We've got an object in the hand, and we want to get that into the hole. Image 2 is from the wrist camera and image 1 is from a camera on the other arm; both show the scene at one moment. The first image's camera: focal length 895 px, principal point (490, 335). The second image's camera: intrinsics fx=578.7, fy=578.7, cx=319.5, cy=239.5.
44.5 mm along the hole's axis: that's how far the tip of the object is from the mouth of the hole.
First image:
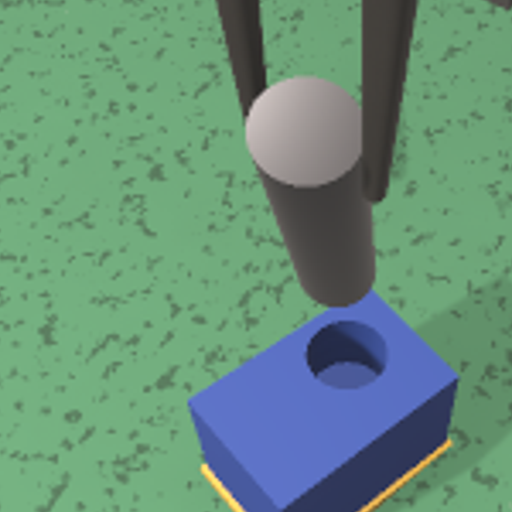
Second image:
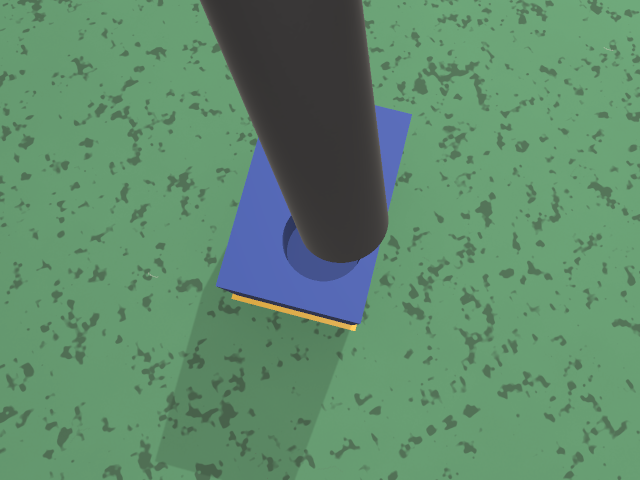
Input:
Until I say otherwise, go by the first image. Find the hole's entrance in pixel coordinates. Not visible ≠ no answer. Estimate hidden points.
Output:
(347, 354)
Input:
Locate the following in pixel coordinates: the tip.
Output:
(337, 270)
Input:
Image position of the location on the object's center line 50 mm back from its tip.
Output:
(325, 216)
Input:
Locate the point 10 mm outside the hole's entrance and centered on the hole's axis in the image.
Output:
(347, 339)
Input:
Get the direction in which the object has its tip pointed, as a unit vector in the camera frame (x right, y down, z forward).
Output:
[-0.10, 0.22, 0.97]
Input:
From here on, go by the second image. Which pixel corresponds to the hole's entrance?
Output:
(323, 240)
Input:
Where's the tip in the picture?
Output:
(343, 221)
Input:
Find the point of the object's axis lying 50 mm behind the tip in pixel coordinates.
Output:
(311, 105)
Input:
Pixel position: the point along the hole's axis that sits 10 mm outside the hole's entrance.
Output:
(323, 235)
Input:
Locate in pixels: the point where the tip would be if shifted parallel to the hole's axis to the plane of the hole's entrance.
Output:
(338, 245)
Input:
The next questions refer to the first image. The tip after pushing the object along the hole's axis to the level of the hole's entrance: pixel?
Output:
(338, 343)
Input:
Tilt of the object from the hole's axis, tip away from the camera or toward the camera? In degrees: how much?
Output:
away, 20°
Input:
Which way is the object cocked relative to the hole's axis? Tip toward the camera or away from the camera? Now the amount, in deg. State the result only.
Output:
away, 20°
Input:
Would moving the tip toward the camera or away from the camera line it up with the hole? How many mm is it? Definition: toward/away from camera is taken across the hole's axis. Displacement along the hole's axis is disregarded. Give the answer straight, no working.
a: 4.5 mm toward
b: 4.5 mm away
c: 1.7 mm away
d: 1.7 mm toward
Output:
a
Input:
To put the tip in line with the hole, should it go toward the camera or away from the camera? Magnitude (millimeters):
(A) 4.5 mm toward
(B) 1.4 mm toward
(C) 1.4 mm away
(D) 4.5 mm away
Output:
A
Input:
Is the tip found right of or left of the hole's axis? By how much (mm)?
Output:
left, 3.1 mm
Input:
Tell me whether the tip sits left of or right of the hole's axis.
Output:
left
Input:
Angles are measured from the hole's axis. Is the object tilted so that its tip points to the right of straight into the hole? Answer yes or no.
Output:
yes
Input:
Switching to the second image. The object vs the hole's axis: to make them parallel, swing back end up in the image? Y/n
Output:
no
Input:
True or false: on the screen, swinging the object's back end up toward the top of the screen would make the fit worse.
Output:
True
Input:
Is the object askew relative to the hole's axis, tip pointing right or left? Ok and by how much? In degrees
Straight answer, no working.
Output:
right, 9°
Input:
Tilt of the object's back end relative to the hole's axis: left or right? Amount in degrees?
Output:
left, 9°
